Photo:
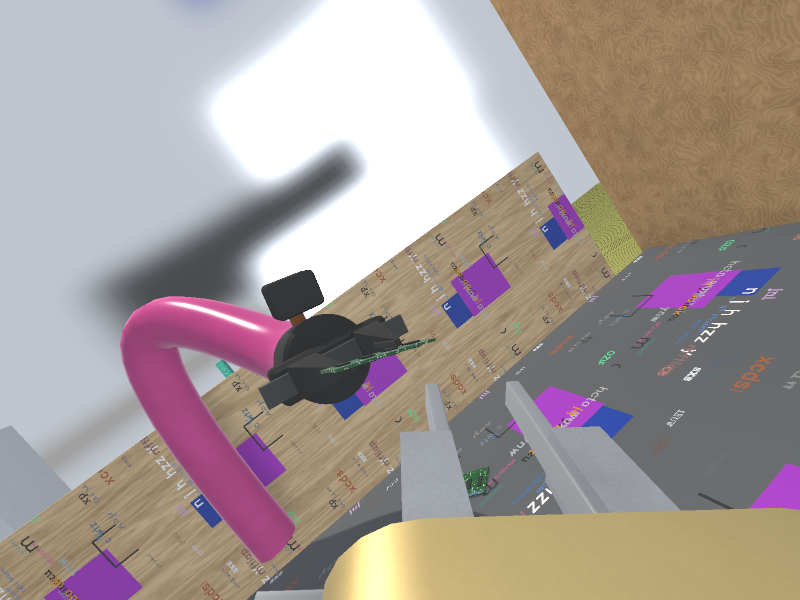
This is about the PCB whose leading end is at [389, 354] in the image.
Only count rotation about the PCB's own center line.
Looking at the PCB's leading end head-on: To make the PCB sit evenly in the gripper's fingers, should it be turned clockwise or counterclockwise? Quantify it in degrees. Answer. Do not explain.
counterclockwise, 11°
